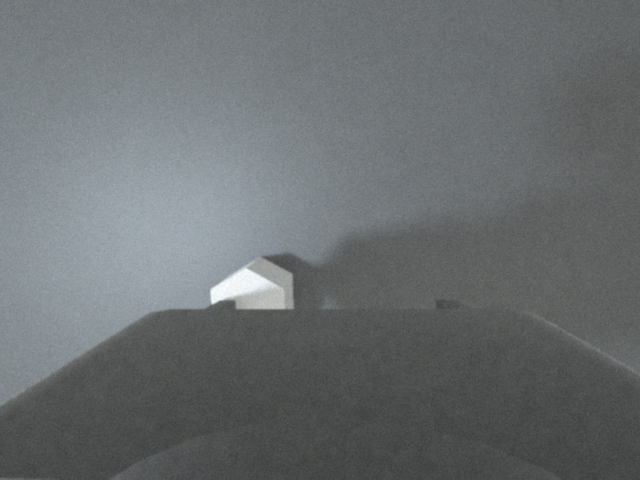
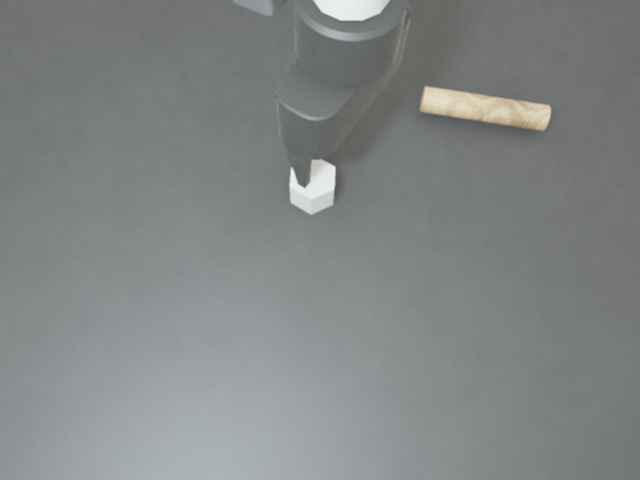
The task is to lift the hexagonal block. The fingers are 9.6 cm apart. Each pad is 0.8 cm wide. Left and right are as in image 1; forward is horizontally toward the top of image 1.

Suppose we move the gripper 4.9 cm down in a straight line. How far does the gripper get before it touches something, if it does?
About 0.1 cm
